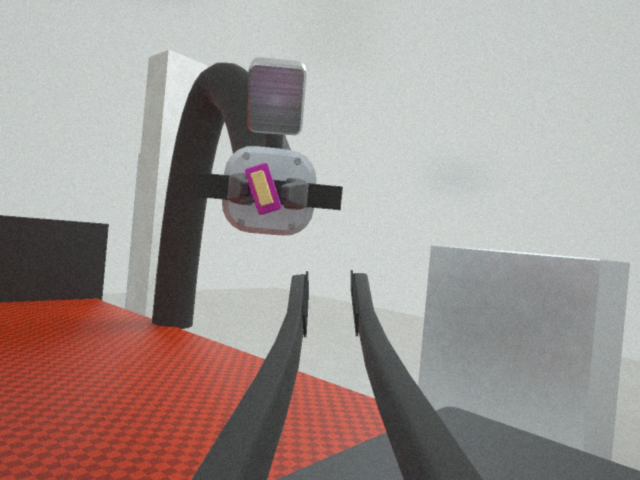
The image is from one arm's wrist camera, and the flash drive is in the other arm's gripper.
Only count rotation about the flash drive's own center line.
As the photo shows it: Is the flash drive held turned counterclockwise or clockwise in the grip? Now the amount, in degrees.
counterclockwise, 23°
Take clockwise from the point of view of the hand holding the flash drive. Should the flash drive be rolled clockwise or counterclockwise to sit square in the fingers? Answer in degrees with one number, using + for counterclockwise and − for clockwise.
23
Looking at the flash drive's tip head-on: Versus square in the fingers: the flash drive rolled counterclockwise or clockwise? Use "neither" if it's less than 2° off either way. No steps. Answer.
counterclockwise
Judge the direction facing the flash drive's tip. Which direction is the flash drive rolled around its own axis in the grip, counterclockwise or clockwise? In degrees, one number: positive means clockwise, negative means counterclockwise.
-23
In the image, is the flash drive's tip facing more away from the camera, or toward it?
toward
